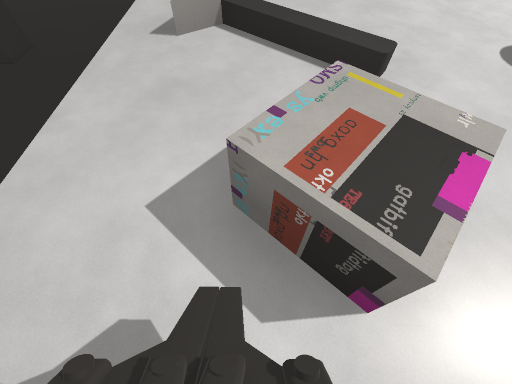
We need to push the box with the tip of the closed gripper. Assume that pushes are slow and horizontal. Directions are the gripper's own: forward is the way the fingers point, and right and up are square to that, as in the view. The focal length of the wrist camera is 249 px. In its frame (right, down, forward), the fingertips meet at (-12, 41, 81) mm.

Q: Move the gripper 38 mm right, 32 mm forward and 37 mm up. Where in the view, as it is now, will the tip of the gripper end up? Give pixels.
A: (315, 197)

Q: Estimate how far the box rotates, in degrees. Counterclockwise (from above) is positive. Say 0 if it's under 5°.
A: 0
